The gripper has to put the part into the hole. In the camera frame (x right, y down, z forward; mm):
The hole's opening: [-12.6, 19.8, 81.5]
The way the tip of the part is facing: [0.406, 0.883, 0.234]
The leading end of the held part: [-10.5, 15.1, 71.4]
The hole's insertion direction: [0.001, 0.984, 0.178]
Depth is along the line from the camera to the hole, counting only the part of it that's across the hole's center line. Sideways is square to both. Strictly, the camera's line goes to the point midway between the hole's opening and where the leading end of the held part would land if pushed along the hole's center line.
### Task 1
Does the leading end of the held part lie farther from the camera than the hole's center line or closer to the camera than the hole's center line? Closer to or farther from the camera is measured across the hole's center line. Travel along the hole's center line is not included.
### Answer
closer
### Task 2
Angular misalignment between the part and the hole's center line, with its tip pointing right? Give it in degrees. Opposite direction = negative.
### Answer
24
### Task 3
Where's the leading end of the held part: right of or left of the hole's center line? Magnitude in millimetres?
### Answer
right, 0.7 mm
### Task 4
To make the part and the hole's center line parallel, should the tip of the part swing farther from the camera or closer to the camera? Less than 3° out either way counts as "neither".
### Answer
neither
